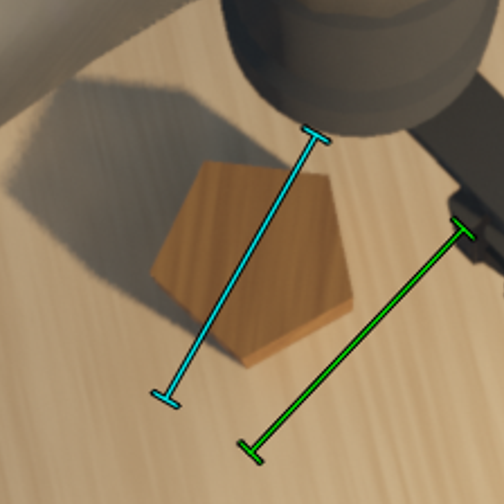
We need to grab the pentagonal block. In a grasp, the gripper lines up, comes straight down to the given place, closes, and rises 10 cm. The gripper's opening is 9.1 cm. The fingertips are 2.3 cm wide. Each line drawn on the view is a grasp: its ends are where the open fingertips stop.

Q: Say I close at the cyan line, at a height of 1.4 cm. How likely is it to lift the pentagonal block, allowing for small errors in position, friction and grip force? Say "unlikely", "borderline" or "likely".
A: likely
